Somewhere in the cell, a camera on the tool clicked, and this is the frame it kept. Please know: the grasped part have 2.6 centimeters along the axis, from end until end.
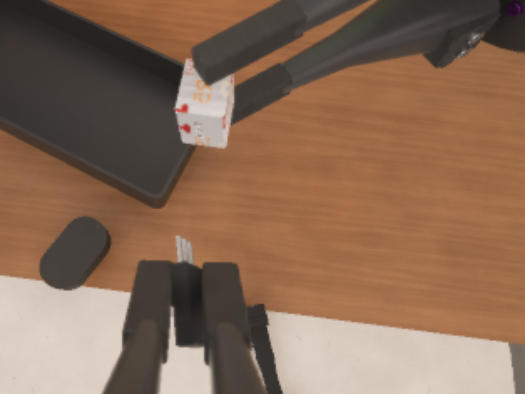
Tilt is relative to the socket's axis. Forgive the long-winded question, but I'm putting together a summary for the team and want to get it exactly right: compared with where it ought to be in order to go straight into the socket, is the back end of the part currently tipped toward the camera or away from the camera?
Toward
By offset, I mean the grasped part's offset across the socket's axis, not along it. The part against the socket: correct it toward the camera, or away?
toward the camera
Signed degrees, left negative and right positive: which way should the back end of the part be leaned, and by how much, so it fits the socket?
-16°
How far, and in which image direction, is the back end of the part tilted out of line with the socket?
16° to the right
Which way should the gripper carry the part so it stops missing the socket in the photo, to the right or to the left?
It should carry it to the left.
